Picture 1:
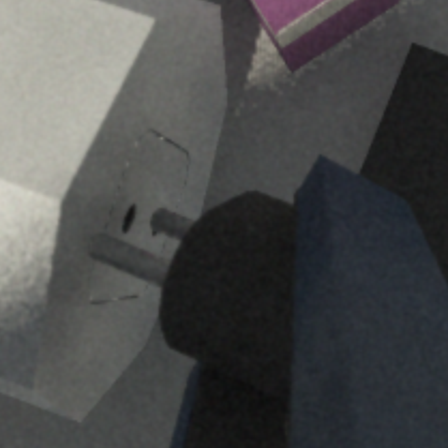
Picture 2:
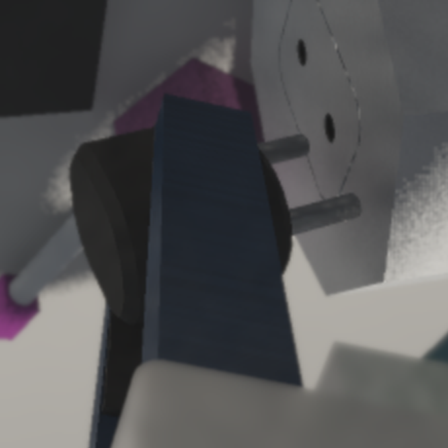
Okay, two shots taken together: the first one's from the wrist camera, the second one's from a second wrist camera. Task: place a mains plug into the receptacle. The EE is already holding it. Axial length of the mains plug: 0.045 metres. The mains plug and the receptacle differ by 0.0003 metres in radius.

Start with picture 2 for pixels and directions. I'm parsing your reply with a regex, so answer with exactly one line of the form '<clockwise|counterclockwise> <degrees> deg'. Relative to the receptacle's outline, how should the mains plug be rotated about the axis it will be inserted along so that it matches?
clockwise 19.7 deg

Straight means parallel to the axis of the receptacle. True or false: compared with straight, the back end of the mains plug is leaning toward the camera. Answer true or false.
true

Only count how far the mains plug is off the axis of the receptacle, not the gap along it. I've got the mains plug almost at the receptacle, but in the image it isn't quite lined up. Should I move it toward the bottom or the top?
top

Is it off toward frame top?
No

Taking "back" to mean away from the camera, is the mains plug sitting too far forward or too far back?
too far forward

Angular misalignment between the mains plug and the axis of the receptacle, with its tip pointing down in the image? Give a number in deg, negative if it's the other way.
-6.3

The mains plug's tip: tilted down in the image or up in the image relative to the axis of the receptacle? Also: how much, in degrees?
6.3 degrees up
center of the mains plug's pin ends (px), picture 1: [126, 230]
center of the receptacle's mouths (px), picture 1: [144, 221]
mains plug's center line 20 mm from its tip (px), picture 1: [230, 273]
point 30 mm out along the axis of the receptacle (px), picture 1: [288, 272]
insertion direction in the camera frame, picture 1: [-0.94, -0.33, 0.10]
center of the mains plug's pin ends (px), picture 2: [330, 172]
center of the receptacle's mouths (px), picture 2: [315, 89]
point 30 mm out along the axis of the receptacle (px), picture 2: [168, 104]
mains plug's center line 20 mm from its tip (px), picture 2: [231, 198]
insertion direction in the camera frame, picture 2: [0.98, -0.08, 0.20]
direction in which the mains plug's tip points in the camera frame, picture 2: [0.93, -0.16, 0.33]
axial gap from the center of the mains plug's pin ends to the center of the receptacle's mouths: 3.6 mm
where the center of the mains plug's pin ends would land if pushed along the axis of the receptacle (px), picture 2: [348, 170]
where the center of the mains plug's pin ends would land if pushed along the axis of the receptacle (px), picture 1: [107, 223]

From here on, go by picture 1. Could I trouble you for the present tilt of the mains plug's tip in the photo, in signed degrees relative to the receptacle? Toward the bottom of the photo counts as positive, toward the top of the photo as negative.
-2.6°

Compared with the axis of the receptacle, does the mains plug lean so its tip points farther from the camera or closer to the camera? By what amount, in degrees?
8.7 degrees farther

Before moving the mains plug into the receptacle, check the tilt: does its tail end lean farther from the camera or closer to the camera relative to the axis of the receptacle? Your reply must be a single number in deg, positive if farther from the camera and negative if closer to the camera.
-8.7

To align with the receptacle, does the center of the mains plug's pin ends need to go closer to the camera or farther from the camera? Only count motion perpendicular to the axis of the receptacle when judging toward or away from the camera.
farther

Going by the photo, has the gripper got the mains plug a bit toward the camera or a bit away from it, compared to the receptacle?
A bit toward the camera, 20.0 mm.
